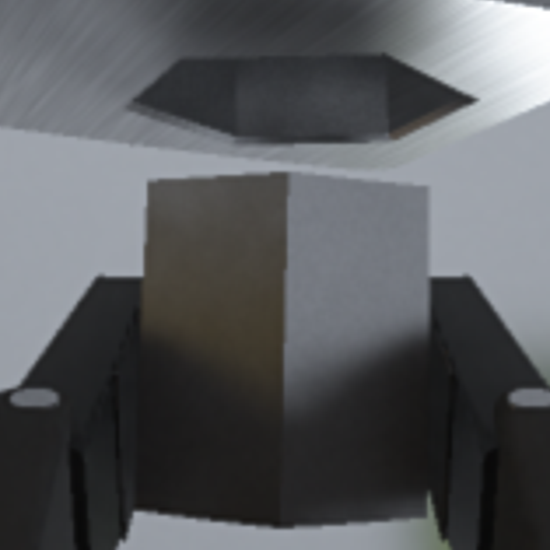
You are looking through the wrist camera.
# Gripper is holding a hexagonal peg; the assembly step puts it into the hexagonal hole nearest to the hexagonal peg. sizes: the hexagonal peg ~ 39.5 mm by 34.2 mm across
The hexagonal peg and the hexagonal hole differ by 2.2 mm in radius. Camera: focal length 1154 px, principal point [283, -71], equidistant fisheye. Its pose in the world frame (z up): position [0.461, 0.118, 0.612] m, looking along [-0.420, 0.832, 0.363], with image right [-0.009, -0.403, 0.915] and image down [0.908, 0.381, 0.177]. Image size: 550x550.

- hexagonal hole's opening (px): [298, 105]
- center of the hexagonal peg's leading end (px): [288, 196]
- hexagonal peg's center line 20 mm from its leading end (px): [284, 350]
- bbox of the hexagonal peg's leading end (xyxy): [149, 172, 427, 214]
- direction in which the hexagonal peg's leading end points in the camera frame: [0.02, -0.93, 0.37]
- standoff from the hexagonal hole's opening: 11.4 mm
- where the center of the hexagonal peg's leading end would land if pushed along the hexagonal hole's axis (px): [288, 111]
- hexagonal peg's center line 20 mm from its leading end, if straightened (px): [286, 350]
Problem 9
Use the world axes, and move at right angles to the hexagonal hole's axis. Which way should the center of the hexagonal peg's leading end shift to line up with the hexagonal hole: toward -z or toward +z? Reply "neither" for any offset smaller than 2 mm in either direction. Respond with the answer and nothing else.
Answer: neither
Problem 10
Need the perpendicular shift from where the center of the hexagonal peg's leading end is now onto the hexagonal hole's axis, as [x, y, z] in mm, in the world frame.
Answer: [0.0, -3.1, 0.0]
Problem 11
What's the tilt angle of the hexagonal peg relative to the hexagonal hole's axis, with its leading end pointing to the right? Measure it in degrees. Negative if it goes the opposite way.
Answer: +1
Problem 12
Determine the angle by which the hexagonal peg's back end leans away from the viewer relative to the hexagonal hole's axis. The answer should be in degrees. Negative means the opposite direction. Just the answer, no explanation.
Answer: +3
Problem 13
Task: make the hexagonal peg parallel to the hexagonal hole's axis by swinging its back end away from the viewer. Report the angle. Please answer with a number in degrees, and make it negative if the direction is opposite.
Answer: -3
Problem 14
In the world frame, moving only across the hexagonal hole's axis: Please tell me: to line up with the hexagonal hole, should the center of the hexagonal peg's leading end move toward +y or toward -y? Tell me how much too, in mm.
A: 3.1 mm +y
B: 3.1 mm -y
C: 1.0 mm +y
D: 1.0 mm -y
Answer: B
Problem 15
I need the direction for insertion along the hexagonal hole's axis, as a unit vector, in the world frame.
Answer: [-1.00, 0.00, 0.00]
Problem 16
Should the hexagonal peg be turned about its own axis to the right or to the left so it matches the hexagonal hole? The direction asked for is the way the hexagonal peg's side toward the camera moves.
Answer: right
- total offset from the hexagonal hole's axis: 3.1 mm
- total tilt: 3°
